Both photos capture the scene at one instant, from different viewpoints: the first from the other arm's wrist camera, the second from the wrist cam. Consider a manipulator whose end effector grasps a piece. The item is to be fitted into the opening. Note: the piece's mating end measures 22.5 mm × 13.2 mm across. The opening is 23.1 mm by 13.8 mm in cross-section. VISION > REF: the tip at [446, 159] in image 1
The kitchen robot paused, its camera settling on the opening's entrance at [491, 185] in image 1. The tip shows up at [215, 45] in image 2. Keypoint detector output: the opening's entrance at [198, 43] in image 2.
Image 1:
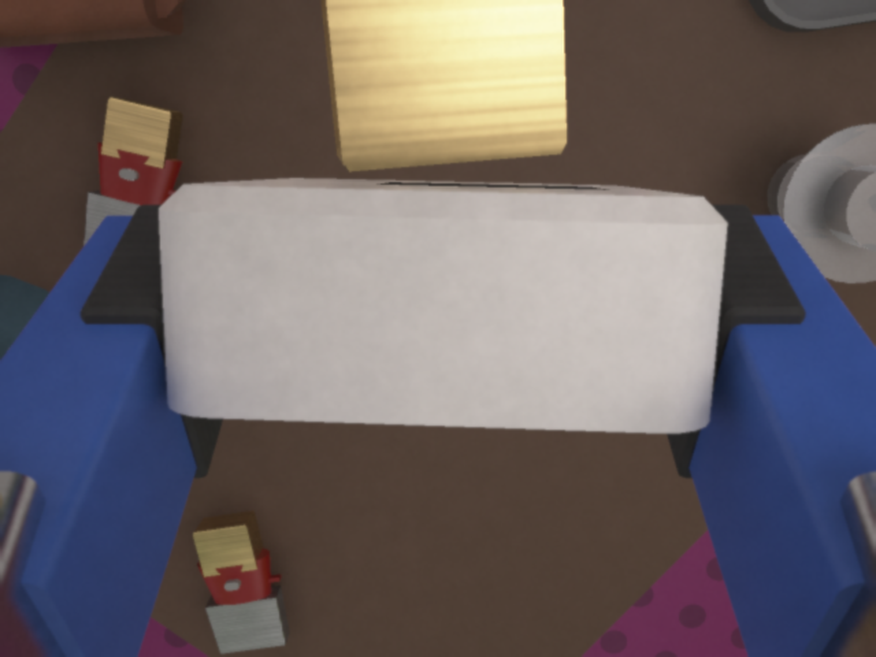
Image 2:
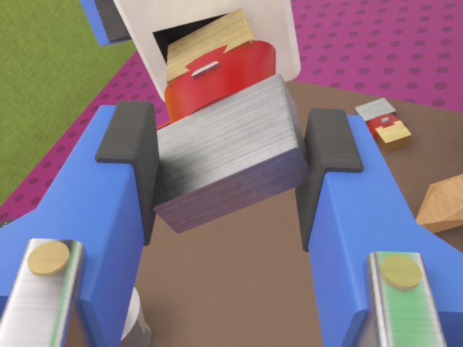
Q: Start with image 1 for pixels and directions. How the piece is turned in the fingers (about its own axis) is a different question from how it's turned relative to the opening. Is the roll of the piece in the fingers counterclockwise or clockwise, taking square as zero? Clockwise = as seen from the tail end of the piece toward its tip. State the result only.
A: Counterclockwise
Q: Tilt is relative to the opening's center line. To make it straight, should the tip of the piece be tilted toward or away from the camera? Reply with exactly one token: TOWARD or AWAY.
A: TOWARD
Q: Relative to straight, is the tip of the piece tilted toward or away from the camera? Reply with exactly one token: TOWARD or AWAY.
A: AWAY
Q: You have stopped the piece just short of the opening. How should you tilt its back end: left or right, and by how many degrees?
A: Right, 5°
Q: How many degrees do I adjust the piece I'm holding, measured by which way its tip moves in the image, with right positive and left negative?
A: -5°
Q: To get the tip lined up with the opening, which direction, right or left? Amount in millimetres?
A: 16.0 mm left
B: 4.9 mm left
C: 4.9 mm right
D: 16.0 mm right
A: C
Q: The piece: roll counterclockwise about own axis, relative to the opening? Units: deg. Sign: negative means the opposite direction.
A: 12
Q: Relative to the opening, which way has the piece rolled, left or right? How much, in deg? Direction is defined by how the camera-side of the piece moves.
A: Right, 12°
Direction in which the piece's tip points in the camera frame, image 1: [0.07, 0.96, 0.26]
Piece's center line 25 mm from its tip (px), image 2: [220, 93]
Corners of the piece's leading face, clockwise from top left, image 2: [170, 44], [239, 7], [258, 46], [193, 78]
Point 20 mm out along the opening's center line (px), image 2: [195, 86]
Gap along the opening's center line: 2.6 mm
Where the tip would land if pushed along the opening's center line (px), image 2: [215, 40]
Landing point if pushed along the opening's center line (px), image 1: [445, 184]
